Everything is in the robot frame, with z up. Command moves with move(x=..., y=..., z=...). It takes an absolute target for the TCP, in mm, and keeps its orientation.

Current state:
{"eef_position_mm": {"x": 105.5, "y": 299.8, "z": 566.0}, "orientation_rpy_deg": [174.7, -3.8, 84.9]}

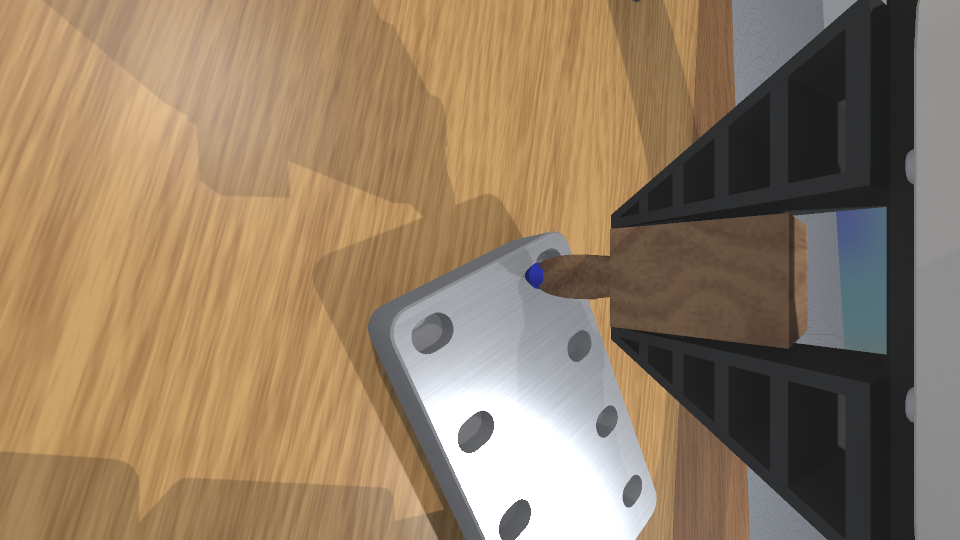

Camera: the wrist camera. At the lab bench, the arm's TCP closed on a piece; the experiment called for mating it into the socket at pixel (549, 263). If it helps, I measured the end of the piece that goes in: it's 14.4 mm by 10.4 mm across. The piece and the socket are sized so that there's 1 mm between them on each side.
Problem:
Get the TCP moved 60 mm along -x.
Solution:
move(x=45.5, y=299.8, z=566.0)
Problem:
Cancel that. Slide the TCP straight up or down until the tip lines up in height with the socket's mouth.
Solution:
move(x=105.5, y=299.8, z=563.5)
